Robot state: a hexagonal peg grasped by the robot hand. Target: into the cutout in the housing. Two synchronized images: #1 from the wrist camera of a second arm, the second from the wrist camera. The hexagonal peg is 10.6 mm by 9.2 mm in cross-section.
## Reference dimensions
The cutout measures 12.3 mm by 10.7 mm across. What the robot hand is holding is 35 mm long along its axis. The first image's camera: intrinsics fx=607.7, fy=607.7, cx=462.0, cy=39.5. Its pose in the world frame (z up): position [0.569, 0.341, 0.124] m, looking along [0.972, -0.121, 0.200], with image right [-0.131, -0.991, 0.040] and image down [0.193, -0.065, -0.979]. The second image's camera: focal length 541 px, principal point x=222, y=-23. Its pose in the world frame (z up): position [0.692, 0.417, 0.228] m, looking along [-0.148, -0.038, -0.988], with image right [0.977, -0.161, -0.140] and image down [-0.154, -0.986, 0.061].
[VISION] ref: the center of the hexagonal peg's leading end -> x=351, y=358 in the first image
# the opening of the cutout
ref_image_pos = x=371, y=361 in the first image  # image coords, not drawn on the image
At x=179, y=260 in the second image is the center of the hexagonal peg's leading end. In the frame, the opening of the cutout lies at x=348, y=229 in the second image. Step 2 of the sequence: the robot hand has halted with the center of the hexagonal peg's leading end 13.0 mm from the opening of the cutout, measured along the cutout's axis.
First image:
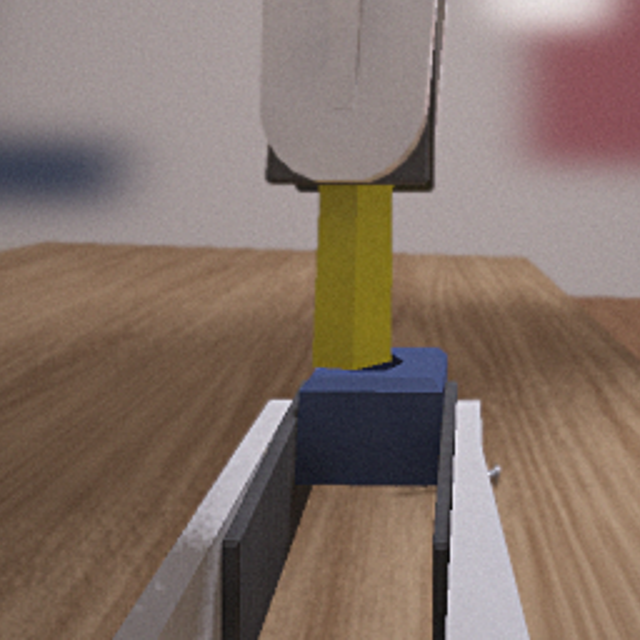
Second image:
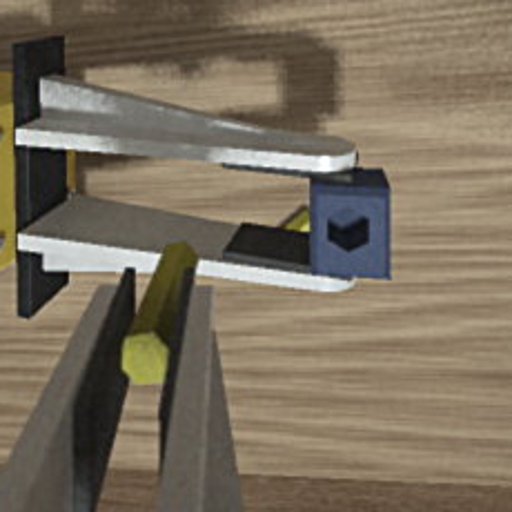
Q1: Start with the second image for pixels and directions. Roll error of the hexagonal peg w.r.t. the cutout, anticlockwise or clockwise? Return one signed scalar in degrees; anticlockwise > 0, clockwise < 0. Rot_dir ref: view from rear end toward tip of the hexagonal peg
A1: -17

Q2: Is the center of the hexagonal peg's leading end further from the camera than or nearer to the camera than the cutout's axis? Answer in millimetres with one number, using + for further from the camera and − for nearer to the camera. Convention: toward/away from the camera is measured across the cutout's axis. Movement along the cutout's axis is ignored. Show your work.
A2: The second image: tip at x=179, y=260, cutout at x=348, y=229
The first image: tip at x=351, y=358, cutout at x=371, y=361
Let g be the gap along the axis, d the offset away from the second image's camera, and s the offset to the right in the second image
s ≈ -41.5 mm
In the second image it looks 2.9 mm out along the axis: 0.44 g + 0.86 d + 0.26 s = 2.9
In the first image it looks 0.5 mm out along the axis: 0.96 g - 0.08 d + 0.27 s = 0.5
Solving: g = 13.0 mm, d = 9.3 mm
=> 9.3

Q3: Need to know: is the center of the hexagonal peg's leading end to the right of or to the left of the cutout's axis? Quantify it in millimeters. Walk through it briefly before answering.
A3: Tip at x=179, y=260, cutout at x=348, y=229
Gap along the axis ≈ 13.0 mm
Pushed straight in, it lands at x=190, y=234
Its miss has a component of 156.3 px to the left
Scale that way ≈ 3.77 px/mm
Offset = 156.3 / 3.77 = 41.5 mm
=> Left, 41.5 mm

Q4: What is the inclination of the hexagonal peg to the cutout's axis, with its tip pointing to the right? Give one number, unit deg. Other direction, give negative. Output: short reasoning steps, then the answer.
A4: Tip at x=179, y=260
30 mm back along its center line: x=151, y=341
If it were straight, that would be at x=146, y=343
The difference has a component of 5.2 px to the right
At about 5.05 px/mm, that's 5.2 / 5.05 = 1.0 mm
Its rear end leans asin(1.0 / 30) = 2° that way, so its tip points to the left
=> -2
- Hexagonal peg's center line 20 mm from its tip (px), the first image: x=355, y=189
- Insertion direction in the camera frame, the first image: [0.00, 0.98, -0.20]
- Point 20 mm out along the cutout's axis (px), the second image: x=355, y=272
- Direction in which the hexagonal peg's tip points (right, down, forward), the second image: [0.11, -0.01, 0.99]
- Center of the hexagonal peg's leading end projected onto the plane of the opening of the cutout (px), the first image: x=346, y=477
